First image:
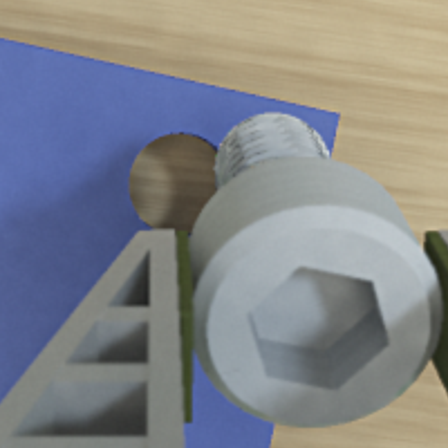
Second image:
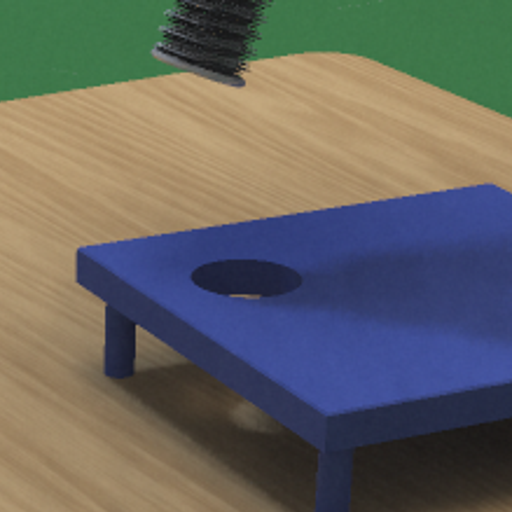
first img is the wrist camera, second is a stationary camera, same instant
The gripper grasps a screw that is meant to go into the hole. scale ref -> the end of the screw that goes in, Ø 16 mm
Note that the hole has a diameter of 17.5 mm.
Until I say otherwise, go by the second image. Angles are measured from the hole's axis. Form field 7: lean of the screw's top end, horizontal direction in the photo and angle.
Right, 17°
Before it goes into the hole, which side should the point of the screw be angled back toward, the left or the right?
It should be angled back toward the right.
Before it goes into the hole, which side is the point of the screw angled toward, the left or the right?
It's angled toward the left.
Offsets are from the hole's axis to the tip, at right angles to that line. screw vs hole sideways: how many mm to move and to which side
9.2 mm, right
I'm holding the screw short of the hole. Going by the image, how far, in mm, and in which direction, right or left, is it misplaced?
9.2 mm, left
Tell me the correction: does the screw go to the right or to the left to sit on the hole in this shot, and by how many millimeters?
To the right, 9.2 millimeters
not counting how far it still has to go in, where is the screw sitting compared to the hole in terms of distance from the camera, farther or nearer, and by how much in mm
farther, 4.9 mm
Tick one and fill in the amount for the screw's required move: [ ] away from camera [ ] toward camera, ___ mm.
Toward camera, 4.9 mm
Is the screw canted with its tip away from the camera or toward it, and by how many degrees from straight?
Tip toward the camera, 12°
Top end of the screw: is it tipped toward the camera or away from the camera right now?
away
